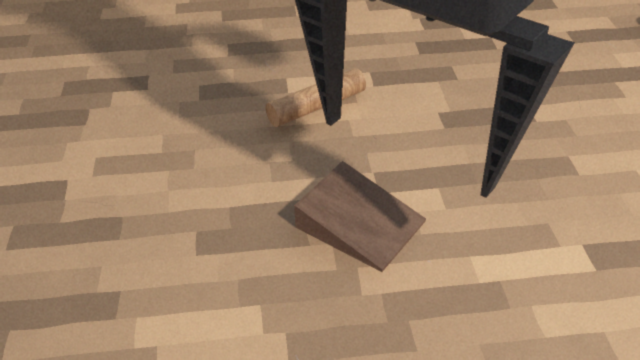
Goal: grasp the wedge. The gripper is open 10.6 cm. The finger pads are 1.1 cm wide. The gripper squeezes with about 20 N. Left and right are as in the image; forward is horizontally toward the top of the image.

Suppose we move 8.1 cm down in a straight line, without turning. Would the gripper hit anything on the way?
Yes.
